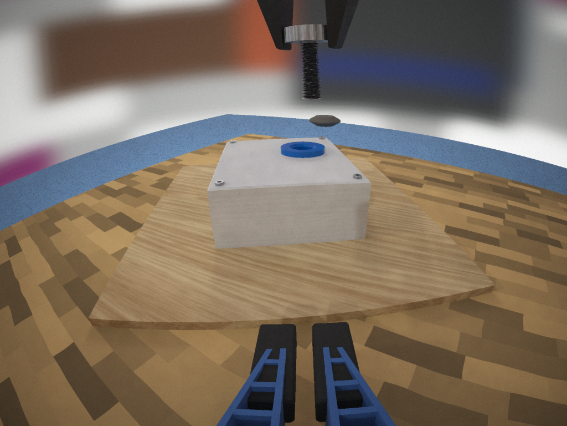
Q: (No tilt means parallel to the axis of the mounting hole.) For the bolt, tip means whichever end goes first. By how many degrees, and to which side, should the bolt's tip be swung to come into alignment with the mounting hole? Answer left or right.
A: 2 degrees, left
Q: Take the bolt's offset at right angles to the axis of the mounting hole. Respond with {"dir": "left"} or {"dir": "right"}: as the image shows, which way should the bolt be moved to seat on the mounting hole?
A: {"dir": "left"}
